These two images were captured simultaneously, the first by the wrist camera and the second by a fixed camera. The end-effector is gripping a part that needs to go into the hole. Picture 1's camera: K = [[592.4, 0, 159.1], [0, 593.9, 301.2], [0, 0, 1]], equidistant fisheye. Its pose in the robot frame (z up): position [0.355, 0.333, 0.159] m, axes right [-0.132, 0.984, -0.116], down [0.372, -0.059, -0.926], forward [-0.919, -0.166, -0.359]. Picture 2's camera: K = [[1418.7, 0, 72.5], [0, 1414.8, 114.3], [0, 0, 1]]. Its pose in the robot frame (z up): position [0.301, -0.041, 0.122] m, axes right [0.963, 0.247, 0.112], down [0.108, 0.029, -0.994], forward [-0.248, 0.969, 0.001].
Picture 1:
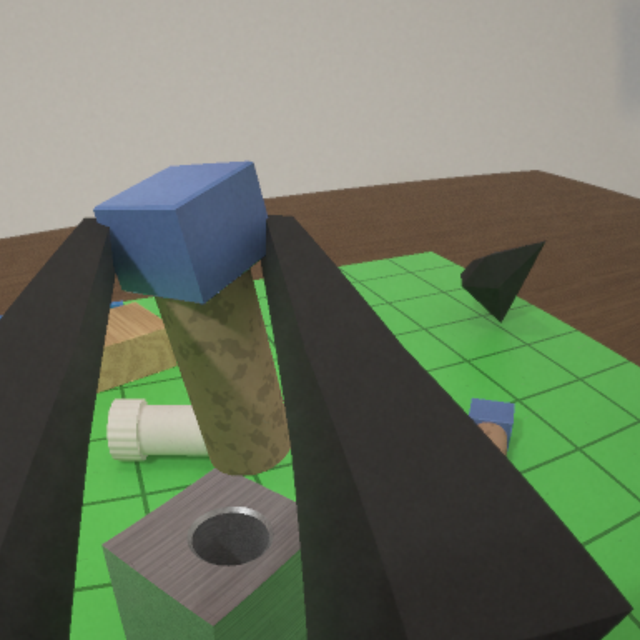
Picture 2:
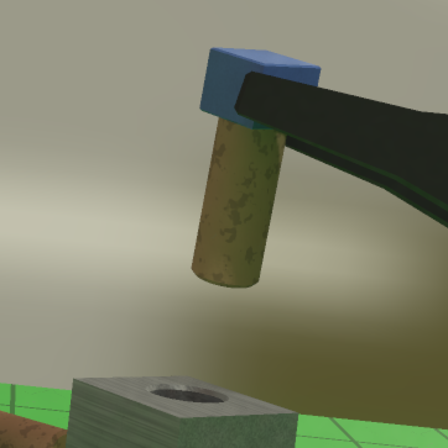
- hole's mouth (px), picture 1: [230, 534]
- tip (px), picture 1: [251, 450]
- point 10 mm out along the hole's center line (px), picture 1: [228, 505]
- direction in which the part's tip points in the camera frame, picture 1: [0.29, 0.86, 0.41]
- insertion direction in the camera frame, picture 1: [0.12, 0.93, 0.36]
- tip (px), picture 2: [224, 278]
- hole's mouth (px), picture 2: [187, 393]
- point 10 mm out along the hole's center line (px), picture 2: [191, 354]
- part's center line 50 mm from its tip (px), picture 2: [258, 92]
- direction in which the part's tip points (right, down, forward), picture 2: [-0.16, 0.97, 0.19]
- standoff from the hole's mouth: 30.2 mm
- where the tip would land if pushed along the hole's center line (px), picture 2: [211, 392]
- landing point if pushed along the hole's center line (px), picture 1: [255, 549]
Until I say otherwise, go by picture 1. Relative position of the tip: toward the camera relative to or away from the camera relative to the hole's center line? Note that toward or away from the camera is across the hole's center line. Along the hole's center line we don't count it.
toward
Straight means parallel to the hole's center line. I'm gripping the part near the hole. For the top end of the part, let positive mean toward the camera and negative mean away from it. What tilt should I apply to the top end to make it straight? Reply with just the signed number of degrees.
-5
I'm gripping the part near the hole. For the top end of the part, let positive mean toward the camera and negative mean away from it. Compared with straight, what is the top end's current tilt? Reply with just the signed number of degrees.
5
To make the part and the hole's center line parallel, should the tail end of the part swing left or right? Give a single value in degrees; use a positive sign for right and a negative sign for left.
10
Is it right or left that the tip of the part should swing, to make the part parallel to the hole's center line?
left
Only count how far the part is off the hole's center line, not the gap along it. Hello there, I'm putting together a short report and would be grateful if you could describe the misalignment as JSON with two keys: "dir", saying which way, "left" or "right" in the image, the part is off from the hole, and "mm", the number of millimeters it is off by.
{"dir": "right", "mm": 5.9}
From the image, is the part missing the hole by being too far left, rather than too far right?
No
